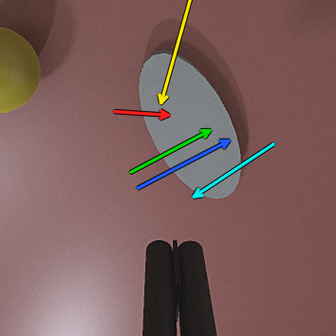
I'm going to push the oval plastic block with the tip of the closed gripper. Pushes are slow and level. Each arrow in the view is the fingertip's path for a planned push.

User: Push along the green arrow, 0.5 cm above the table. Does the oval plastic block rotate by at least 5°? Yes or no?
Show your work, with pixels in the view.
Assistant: The push goes from [130, 172] to [209, 130].
In the view, it goes mostly right.
The center of mass is at [191, 128].
The push's line passes below the center of mass.
Pushing right, below the center of mass, turns it counterclockwise.
Answer: Yes
